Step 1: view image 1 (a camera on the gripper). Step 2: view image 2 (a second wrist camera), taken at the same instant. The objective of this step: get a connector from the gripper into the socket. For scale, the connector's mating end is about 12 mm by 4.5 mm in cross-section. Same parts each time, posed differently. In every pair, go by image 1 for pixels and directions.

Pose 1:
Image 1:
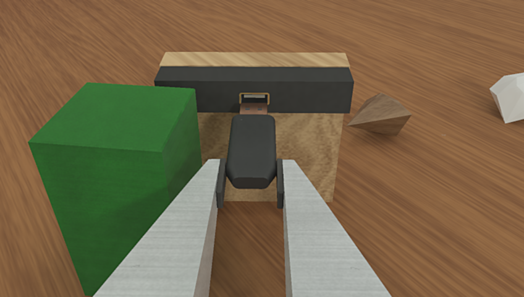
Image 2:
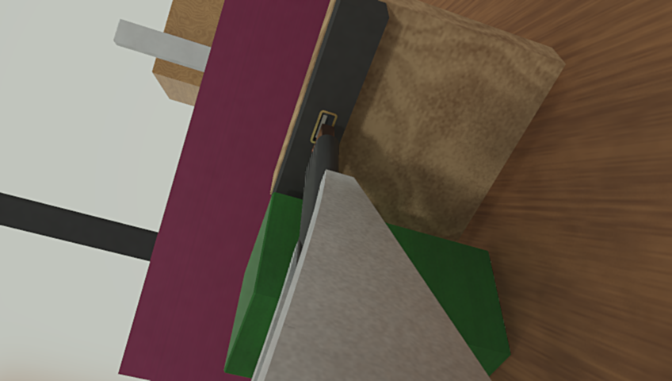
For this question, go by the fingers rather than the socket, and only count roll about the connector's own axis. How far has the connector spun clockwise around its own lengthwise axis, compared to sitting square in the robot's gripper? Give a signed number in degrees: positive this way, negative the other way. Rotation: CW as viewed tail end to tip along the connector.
0

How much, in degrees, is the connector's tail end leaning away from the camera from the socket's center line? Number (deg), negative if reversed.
0

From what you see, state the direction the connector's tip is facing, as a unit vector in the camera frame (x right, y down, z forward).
[0.01, -0.58, 0.82]

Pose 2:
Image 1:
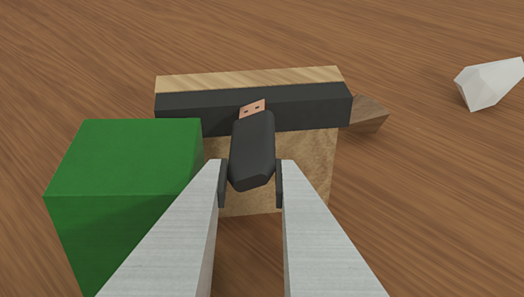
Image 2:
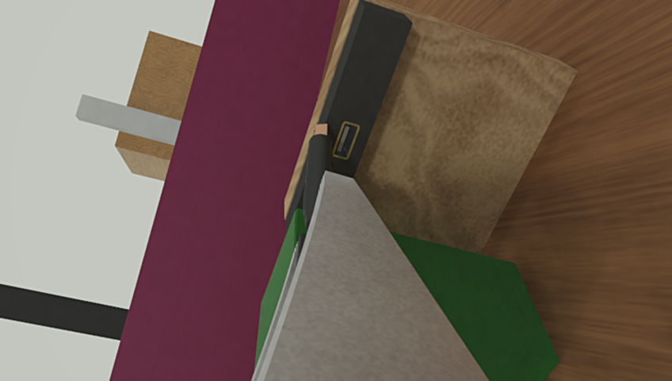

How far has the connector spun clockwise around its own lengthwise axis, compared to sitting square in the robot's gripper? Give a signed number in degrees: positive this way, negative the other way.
-23

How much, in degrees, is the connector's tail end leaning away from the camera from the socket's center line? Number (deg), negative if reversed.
-4

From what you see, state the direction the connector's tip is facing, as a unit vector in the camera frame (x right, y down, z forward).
[0.01, -0.58, 0.82]

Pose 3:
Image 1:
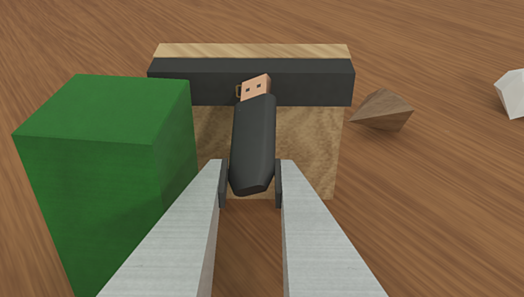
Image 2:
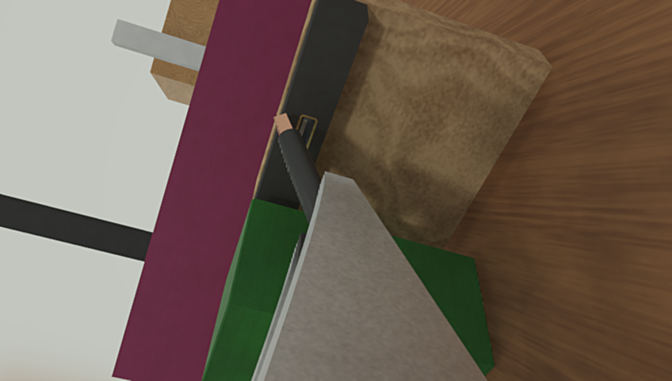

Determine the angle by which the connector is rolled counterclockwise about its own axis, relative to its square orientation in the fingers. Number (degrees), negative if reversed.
30

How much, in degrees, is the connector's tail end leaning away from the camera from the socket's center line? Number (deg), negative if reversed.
20

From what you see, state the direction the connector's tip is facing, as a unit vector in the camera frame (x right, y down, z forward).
[0.04, -0.82, 0.57]

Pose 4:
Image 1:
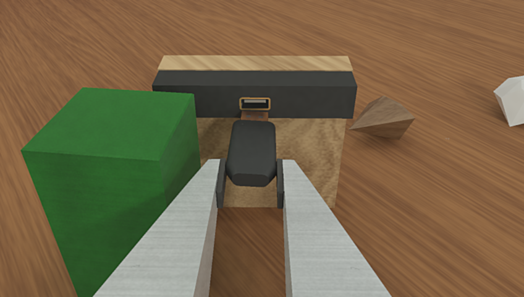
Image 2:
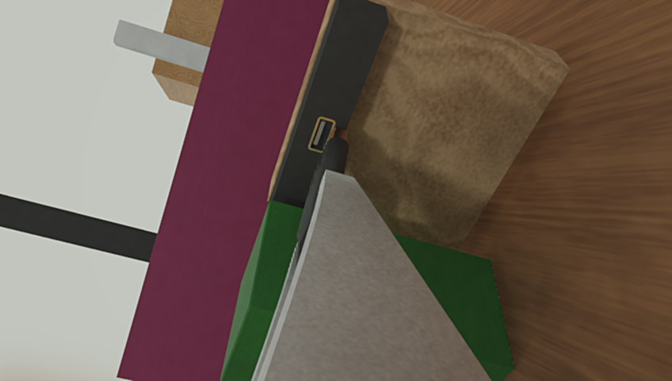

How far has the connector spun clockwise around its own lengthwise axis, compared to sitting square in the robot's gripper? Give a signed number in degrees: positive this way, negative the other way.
3

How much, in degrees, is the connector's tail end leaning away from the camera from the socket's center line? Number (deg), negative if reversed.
-6

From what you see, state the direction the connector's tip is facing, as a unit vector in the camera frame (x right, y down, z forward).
[0.02, -0.49, 0.87]

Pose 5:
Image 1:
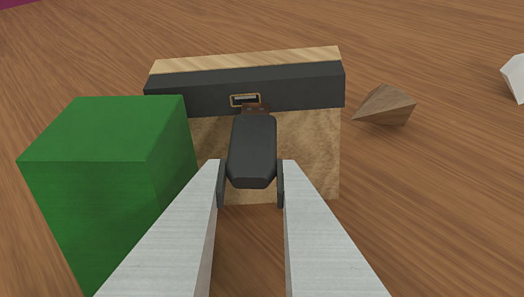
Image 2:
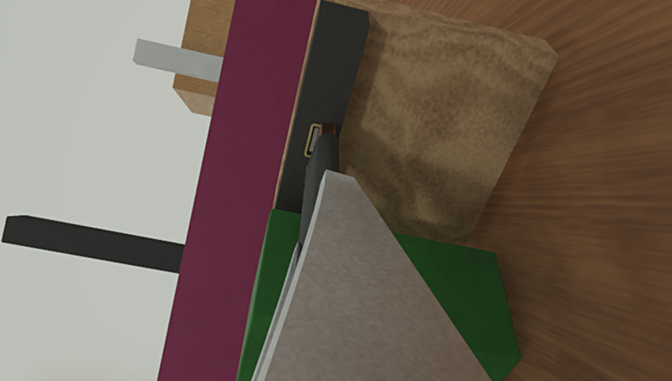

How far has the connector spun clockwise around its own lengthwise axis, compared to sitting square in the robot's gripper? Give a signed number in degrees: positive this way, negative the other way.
0

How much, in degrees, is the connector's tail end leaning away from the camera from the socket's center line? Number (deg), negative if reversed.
0

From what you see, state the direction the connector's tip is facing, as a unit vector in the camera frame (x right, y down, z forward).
[0.03, -0.58, 0.81]

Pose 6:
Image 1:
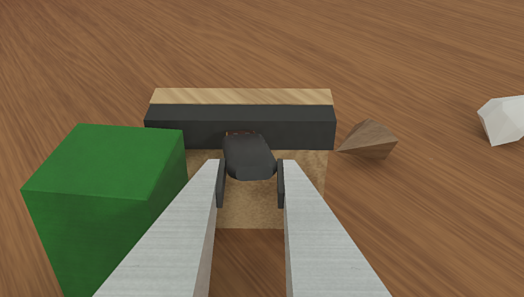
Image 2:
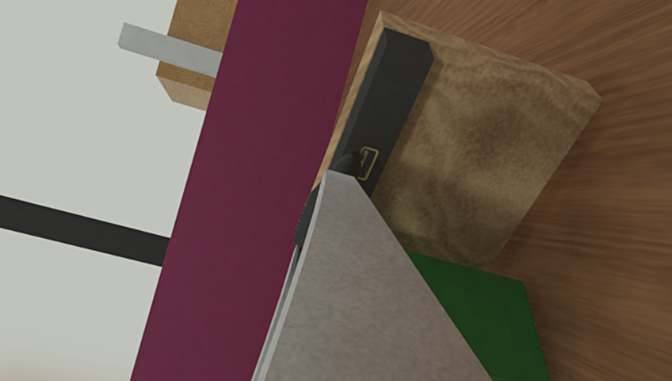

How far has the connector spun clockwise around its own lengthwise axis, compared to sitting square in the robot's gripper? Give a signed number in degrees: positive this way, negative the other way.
-1

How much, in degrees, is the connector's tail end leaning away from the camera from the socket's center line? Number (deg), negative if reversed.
-20

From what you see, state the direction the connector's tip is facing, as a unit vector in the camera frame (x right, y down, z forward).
[-0.13, -0.28, 0.95]
